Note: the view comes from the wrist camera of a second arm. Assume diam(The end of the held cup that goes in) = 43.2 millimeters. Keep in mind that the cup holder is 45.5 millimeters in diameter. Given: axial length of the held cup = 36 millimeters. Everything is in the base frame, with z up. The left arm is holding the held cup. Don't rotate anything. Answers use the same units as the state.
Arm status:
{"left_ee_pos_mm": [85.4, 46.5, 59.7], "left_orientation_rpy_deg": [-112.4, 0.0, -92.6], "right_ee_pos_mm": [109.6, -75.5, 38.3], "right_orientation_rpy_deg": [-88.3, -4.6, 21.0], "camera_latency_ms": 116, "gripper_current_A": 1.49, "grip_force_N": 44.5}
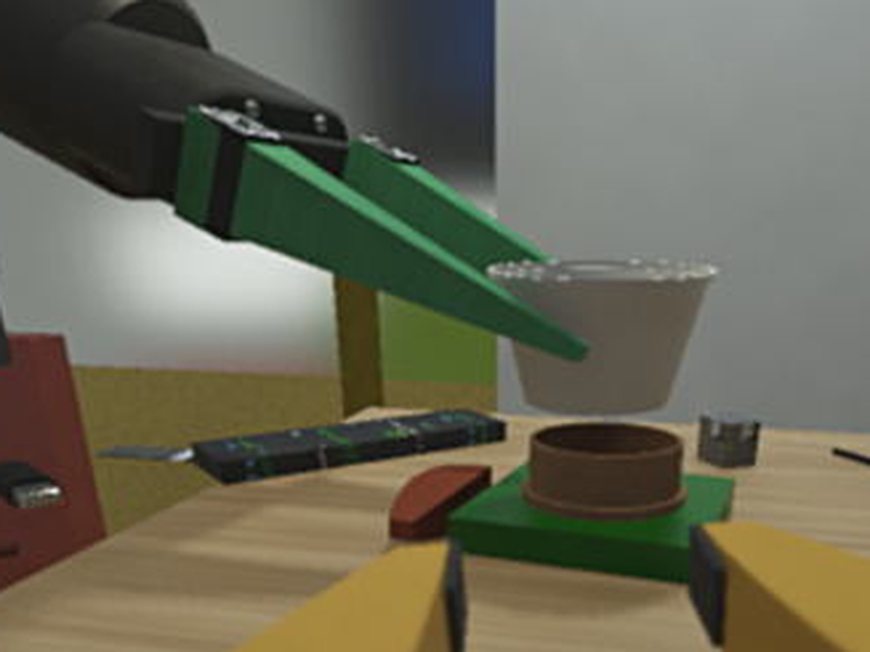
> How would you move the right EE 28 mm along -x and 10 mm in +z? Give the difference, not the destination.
[-28.0, 0.0, 10.0]
